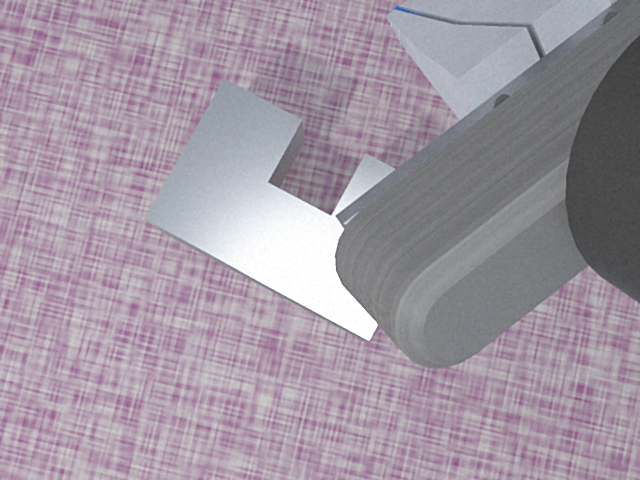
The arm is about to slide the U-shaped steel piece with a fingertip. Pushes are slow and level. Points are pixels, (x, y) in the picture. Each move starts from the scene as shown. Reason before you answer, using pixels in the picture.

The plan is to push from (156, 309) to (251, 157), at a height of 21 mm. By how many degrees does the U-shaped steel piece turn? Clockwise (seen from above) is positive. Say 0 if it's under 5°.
Center of mass: (293, 220)
Looking along the push, its line passes 22 mm left of the center of mass.
Pushing on the left turns it clockwise.
Answer: 32

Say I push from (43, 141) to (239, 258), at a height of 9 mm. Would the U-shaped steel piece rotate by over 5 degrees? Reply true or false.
Center of mass: (293, 220)
Looking along the push, its line passes 20 mm right of the center of mass.
Pushing on the right turns it counterclockwise.
Answer: true

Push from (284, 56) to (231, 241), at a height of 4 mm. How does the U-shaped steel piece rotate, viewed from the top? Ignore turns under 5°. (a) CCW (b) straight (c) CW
Center of mass: (293, 220)
Looking along the push, its line passes 19 mm right of the center of mass.
Pushing on the right turns it counterclockwise.
Answer: a

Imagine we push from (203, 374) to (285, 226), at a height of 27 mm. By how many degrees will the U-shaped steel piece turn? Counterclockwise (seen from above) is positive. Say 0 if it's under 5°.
Center of mass: (293, 220)
The line of the push goes through the center of mass.
That leaves almost no lever to turn it.
Answer: 0

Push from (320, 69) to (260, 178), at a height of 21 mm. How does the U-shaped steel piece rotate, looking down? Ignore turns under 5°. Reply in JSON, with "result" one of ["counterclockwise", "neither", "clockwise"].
Center of mass: (293, 220)
Looking along the push, its line passes 16 mm right of the center of mass.
Pushing on the right turns it counterclockwise.
Answer: {"result": "counterclockwise"}
